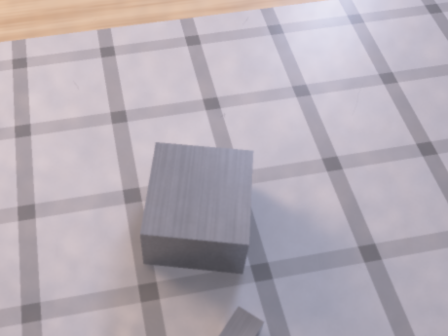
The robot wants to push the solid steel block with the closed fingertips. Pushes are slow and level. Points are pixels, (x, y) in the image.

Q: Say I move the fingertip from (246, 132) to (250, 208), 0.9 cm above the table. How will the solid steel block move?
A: It slides, and turns clockwise by about 40° (seen from above).
